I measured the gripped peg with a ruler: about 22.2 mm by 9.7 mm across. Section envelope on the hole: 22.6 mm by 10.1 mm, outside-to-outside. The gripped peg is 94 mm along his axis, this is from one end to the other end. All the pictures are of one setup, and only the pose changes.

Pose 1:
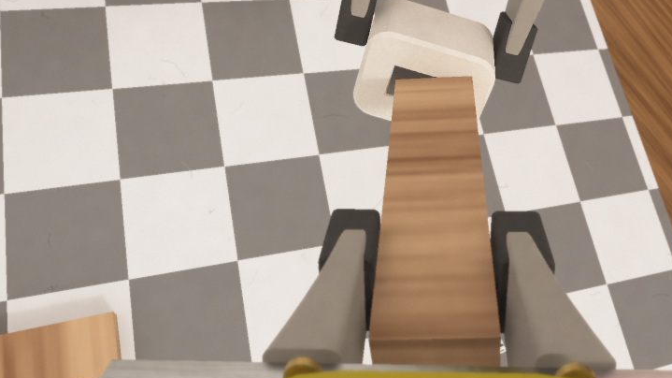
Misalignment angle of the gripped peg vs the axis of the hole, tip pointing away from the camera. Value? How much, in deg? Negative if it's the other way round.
+2.8
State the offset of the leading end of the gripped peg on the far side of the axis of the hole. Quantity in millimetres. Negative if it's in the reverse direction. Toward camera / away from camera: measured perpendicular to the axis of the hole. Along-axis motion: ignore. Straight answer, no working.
-0.3
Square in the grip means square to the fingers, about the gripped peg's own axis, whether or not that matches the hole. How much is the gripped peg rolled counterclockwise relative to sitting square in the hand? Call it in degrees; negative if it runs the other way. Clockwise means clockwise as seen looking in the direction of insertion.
+3.5
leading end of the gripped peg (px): (434, 92)
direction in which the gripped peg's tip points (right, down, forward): [0.03, -0.55, 0.83]

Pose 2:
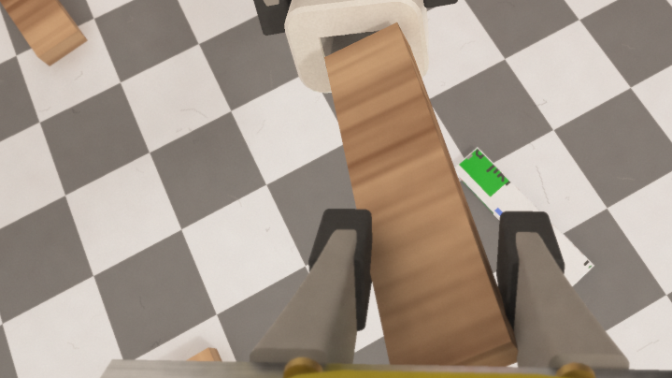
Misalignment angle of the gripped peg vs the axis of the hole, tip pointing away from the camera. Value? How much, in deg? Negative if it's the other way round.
-4.2
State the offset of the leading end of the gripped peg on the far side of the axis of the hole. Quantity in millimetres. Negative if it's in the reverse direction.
-2.4
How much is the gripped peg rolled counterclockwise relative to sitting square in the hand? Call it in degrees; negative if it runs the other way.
+21.5
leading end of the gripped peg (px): (367, 51)
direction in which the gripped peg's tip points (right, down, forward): [-0.23, -0.71, 0.67]

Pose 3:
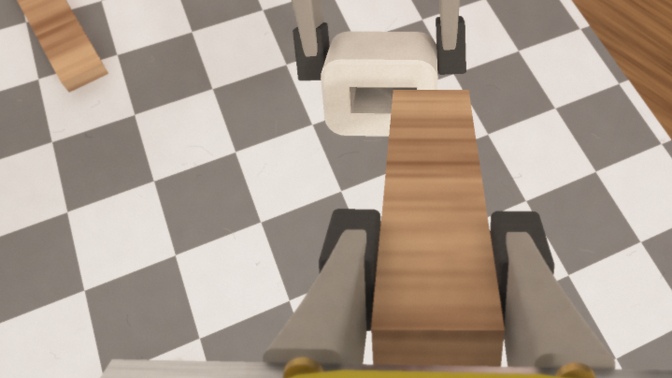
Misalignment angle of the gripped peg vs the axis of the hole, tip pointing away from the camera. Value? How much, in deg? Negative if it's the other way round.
+2.8
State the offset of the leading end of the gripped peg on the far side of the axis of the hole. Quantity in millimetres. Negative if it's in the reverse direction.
-12.4
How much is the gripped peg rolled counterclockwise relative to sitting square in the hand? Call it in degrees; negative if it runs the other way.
0.0
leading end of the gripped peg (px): (430, 104)
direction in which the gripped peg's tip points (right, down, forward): [0.01, -0.50, 0.87]

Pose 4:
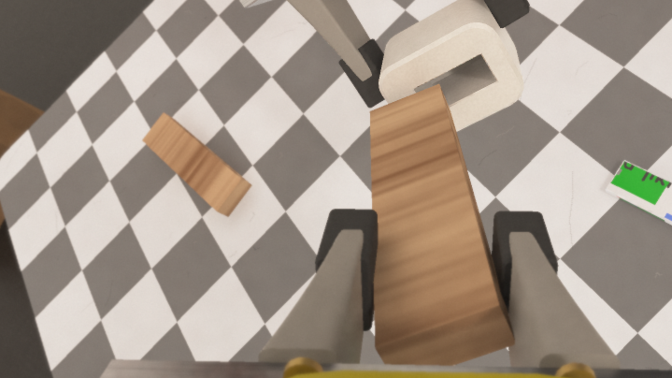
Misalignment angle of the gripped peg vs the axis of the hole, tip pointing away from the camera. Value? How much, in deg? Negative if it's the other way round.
+4.0
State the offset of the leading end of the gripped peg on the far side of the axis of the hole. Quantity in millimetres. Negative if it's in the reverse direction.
+7.6
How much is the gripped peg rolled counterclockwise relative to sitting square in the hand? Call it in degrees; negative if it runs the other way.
+21.6
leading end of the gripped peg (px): (410, 111)
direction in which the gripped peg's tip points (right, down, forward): [-0.07, -0.47, 0.88]
